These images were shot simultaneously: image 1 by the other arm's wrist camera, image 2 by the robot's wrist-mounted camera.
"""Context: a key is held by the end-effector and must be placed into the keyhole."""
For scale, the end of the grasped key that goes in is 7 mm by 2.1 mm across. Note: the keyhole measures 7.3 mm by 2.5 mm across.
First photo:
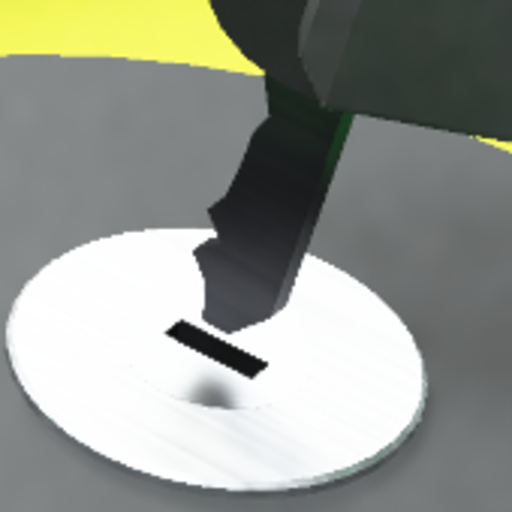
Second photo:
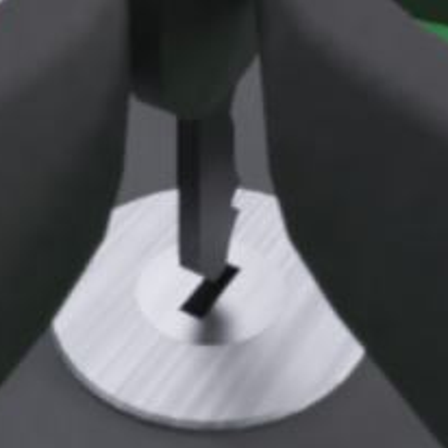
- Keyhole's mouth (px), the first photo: (215,349)
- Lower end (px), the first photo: (223,321)
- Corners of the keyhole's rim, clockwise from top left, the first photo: (161,334), (180,318), (271,364), (251,380)
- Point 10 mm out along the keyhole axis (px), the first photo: (243,233)
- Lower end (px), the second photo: (210,268)
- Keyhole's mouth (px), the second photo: (210,289)
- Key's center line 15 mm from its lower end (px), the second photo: (211,137)
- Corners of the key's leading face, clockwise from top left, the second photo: (205,255), (226,265), (214,281), (193,271)
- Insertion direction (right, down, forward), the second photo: [-0.01, 0.87, 0.49]
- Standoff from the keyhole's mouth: 2.5 mm
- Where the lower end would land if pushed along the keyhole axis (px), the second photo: (209,289)
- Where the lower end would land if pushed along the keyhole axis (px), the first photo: (216,350)
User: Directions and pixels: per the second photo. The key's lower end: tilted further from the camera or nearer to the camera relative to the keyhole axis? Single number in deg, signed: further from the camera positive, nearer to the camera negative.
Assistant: 4
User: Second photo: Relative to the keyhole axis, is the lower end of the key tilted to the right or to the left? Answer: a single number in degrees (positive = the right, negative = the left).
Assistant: 0
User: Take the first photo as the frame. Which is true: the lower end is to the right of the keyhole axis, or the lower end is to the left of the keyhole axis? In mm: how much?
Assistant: Right, 0.1 mm
